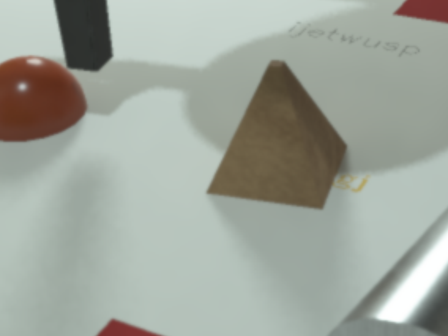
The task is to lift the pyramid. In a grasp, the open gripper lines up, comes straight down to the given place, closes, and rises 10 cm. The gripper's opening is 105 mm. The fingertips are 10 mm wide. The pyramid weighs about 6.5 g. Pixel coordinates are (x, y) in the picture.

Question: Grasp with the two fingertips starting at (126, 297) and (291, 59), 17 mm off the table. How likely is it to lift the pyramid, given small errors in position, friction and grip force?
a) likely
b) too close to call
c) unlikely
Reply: a
